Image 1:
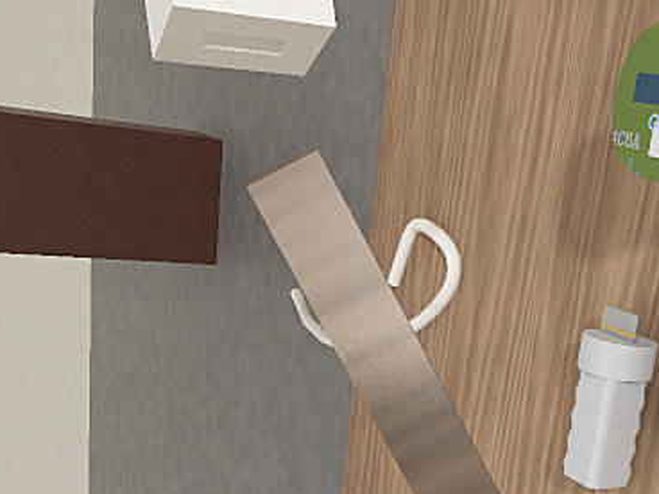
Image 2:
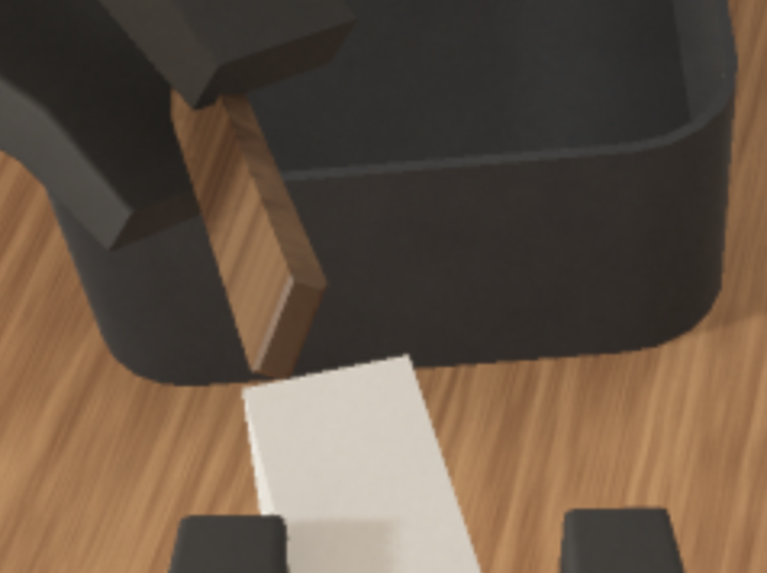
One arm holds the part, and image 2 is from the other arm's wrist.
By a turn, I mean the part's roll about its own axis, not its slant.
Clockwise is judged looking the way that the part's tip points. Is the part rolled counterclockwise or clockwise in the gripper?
Clockwise
